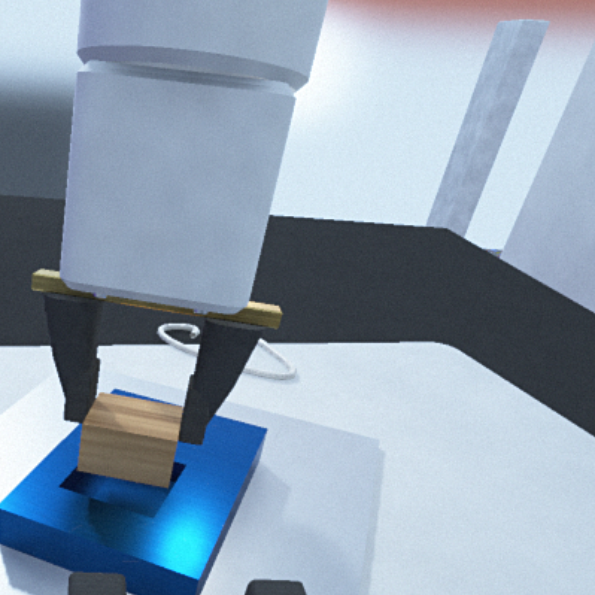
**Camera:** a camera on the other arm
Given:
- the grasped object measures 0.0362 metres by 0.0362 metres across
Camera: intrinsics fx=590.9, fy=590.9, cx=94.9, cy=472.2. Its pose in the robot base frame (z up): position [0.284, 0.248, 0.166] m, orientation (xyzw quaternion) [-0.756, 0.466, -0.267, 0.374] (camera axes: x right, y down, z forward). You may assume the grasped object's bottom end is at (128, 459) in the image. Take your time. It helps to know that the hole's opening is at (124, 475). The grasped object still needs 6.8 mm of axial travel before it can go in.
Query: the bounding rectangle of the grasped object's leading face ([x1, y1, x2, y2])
[77, 434, 174, 488]
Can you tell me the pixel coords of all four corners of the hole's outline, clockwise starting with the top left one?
(100, 439), (186, 465), (153, 518), (58, 486)
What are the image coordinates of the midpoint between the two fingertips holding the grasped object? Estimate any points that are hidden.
(134, 423)
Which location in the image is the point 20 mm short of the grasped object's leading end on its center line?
(135, 415)
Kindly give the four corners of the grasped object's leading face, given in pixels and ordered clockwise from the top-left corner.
(94, 434), (174, 449), (168, 488), (77, 470)
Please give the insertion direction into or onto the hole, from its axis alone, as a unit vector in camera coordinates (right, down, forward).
[-0.05, 0.81, 0.58]
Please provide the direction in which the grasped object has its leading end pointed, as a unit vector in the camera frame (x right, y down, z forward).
[-0.11, 0.87, 0.48]
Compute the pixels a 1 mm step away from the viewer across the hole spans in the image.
1.4
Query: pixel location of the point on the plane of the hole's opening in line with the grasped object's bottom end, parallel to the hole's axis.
(127, 472)
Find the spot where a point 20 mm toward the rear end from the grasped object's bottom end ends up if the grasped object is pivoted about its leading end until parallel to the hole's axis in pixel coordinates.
(133, 417)
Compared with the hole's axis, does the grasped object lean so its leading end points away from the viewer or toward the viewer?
Toward
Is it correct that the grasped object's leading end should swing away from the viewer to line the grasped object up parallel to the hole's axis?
Yes
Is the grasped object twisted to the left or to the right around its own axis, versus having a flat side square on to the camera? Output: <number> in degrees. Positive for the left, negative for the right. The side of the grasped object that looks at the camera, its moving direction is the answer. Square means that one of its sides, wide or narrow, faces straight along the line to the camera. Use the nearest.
+3.9
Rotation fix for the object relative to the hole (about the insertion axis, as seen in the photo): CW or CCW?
CW
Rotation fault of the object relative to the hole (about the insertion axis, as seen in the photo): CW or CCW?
CCW
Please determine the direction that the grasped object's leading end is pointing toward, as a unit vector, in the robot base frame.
[-0.13, 0.01, -0.99]
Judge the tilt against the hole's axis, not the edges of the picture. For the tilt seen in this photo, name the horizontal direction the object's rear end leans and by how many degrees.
Right, 2.7°
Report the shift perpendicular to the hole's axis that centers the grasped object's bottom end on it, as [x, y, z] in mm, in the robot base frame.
[-2.5, 0.1, 0.0]
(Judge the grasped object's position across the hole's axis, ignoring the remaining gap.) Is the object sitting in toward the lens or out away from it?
out
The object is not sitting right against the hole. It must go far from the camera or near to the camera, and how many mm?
Near to the camera, by 2.3 mm.
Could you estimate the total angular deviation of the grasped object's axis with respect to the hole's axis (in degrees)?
7.5°
